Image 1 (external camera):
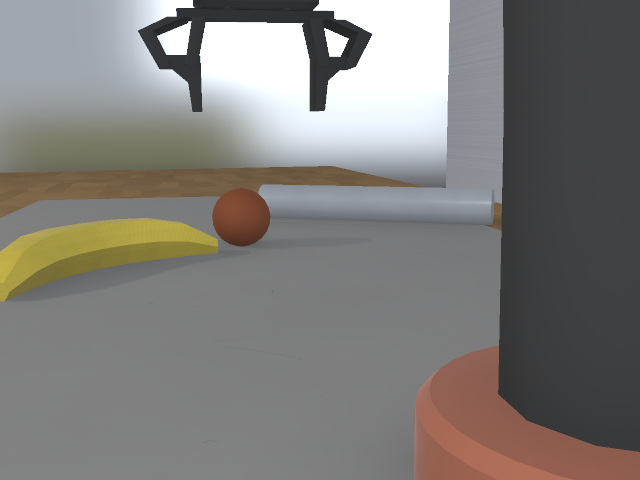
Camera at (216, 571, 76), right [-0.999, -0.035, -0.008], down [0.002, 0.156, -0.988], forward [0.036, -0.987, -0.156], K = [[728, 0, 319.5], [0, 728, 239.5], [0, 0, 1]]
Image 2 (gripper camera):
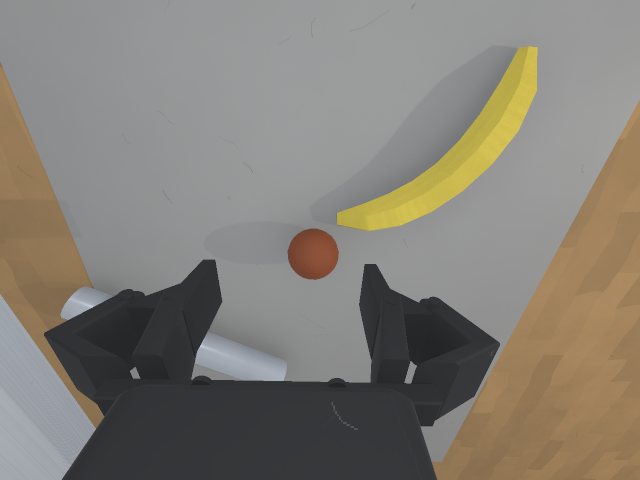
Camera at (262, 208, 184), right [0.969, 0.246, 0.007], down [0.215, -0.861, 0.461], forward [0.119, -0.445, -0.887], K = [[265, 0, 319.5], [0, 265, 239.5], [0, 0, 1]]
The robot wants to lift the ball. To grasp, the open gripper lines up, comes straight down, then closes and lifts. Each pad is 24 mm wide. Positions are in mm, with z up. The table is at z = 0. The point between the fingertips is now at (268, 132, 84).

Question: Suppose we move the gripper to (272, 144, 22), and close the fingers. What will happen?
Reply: The fingers miss it, and close on air.

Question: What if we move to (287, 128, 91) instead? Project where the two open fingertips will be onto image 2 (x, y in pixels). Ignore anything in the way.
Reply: (256, 305) and (399, 308)

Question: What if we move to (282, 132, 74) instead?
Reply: (253, 275) and (384, 278)

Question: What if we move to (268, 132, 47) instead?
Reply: (240, 243) and (352, 246)

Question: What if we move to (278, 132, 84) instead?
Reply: (241, 286) and (382, 289)

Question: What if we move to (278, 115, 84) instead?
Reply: (237, 314) and (370, 317)

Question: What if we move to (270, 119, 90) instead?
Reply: (216, 312) and (358, 315)

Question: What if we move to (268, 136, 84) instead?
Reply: (219, 275) and (364, 279)

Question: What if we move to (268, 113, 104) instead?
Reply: (200, 344) and (354, 347)
